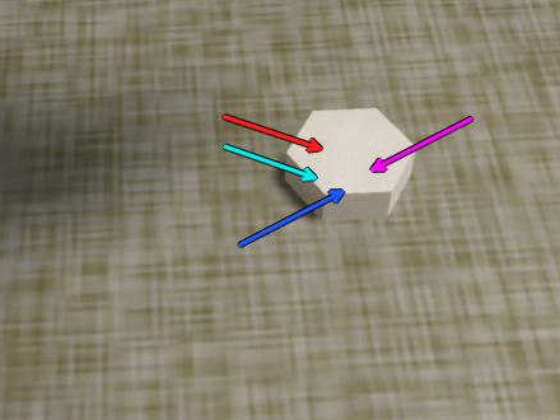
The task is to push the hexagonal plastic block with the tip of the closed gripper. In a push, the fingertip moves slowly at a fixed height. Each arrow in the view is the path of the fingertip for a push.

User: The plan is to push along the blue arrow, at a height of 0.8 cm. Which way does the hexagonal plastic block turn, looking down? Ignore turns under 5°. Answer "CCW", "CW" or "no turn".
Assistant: CCW
